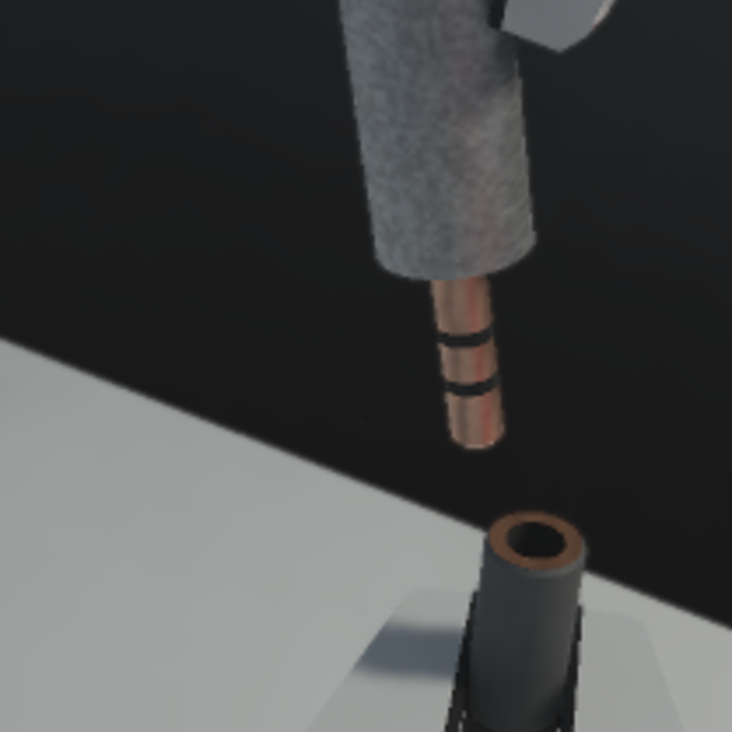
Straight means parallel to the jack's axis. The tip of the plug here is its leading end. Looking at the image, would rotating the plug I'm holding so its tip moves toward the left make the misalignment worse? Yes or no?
No

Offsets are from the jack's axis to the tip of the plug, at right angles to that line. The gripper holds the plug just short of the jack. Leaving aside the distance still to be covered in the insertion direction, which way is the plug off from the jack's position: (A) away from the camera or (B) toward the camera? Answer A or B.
A

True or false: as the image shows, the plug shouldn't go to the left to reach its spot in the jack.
True

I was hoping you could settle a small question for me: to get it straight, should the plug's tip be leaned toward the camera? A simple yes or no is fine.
No

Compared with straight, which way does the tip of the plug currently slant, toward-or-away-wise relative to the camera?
Toward the camera

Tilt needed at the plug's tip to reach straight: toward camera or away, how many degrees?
Away, 2°
